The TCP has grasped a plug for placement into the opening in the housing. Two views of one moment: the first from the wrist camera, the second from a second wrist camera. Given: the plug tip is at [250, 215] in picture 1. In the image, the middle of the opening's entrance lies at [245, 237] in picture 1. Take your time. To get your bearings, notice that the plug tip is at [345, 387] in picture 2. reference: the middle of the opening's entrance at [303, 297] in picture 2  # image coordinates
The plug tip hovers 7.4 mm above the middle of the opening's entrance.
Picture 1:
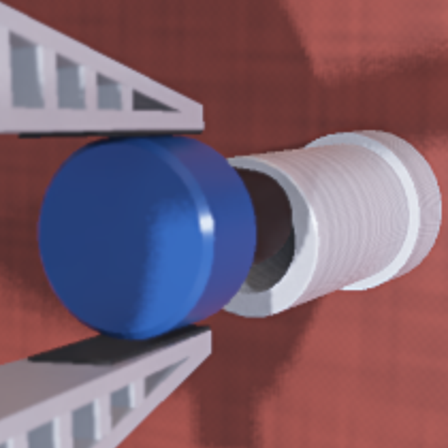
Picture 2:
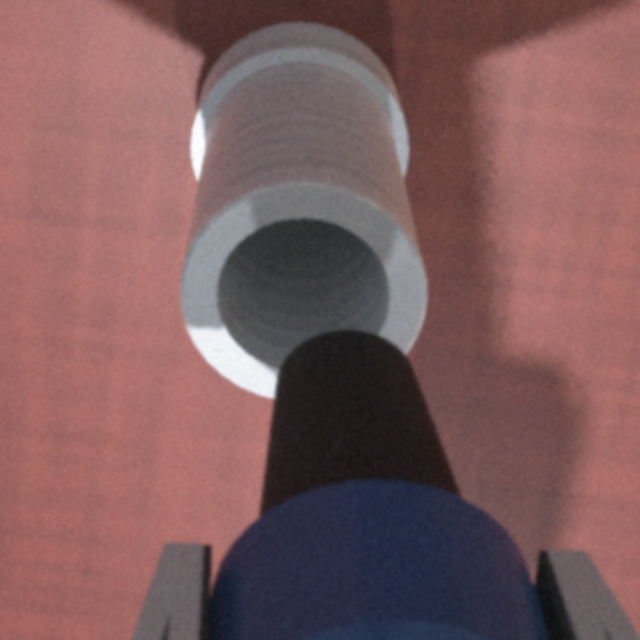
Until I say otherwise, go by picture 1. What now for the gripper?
Swing the plug's rear end 5° away from the camera, pivoting on its tip. Move the plug 3 mm down in the image and 6 mm away from the camera. Then push it straight in.
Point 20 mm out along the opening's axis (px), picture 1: [175, 255]
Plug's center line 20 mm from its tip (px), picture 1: [187, 226]
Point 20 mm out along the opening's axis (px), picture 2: [305, 420]
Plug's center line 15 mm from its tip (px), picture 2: [359, 507]
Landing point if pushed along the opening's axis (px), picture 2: [342, 344]
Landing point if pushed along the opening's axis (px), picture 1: [273, 210]
